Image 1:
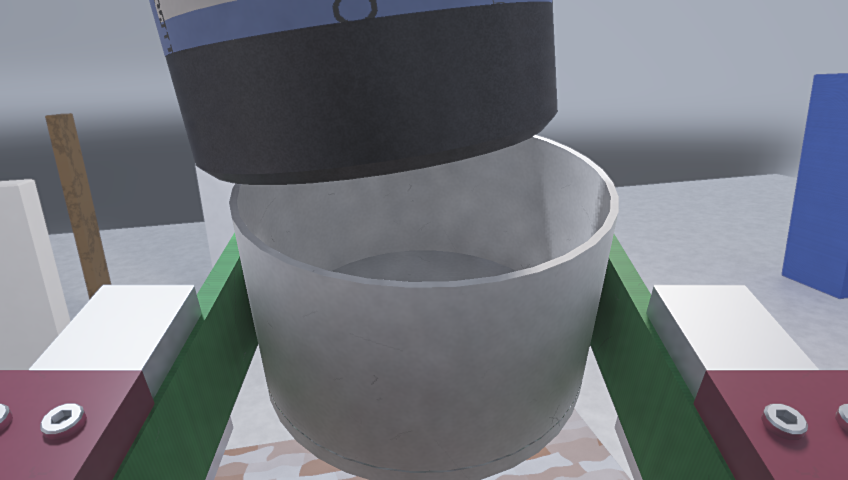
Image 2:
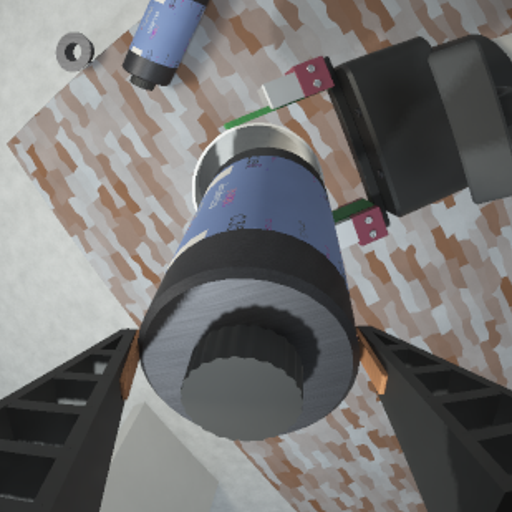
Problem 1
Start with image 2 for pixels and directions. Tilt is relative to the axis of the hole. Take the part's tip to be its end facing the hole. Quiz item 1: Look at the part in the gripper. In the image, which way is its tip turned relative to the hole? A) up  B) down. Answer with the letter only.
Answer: A
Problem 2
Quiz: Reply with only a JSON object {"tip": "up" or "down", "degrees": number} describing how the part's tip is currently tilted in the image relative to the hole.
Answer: {"tip": "up", "degrees": 11}
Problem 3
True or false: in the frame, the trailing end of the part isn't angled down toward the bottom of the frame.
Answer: False
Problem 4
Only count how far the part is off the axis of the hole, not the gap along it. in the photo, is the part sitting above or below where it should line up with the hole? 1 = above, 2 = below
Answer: 2
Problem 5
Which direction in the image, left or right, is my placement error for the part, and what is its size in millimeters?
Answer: Right, 3.7 mm
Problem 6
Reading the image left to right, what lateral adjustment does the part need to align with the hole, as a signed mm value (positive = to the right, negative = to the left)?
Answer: -3.7 mm
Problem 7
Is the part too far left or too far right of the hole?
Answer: right
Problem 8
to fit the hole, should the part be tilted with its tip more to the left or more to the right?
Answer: left
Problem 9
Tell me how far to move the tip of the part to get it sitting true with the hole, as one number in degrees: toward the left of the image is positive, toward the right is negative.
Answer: 7°
